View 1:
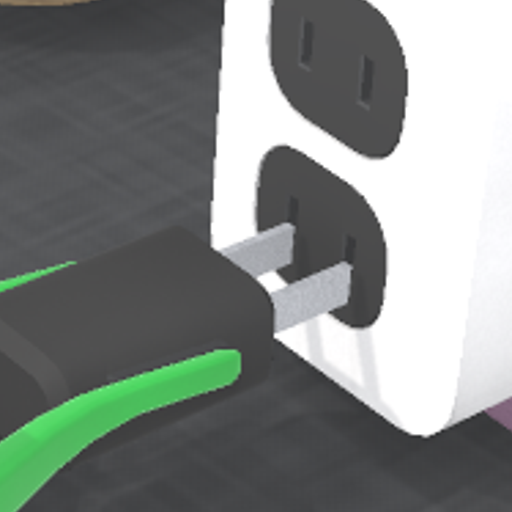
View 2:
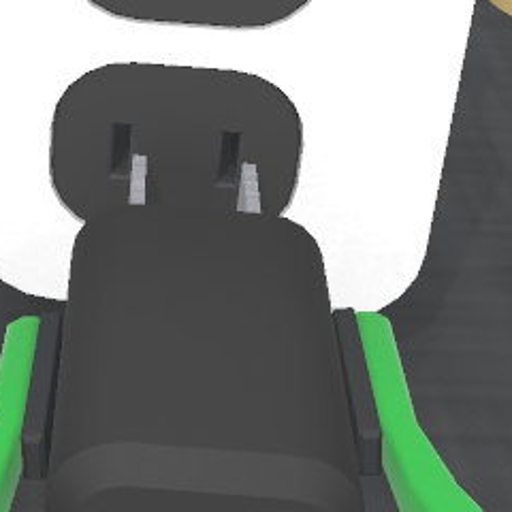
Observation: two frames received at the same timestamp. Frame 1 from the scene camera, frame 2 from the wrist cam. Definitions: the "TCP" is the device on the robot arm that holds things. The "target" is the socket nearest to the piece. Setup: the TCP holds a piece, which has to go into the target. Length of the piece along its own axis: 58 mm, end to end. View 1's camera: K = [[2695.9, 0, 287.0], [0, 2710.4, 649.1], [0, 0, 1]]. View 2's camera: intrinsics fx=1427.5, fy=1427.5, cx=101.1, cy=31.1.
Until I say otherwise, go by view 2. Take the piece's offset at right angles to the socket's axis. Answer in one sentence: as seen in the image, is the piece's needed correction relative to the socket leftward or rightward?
Its needed correction is leftward.

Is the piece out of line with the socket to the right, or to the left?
right

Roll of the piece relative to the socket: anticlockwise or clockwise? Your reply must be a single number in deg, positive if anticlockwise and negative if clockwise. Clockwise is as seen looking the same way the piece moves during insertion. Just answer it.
-0.1

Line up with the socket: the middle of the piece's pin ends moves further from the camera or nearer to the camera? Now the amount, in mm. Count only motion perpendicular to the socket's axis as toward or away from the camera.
3 mm nearer

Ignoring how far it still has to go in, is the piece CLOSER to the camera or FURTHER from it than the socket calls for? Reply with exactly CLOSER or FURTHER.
FURTHER

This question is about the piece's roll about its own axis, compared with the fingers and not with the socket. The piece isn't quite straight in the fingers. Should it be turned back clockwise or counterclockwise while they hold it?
It should be turned back counterclockwise, 6.8 degrees.

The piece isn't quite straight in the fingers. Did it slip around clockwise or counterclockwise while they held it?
It slipped around clockwise, 6.8 degrees.

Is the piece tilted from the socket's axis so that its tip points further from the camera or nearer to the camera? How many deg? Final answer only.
0.0°
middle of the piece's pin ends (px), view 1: (319, 261)
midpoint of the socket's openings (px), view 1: (318, 238)
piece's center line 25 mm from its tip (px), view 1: (187, 316)
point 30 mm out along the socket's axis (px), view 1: (159, 303)
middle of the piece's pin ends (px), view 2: (191, 181)
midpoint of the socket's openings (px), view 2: (174, 155)
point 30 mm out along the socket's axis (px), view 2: (174, 312)
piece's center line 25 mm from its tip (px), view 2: (195, 311)
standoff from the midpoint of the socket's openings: 2 mm
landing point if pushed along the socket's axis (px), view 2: (191, 174)
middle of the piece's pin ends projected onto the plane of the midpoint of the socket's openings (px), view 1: (327, 258)
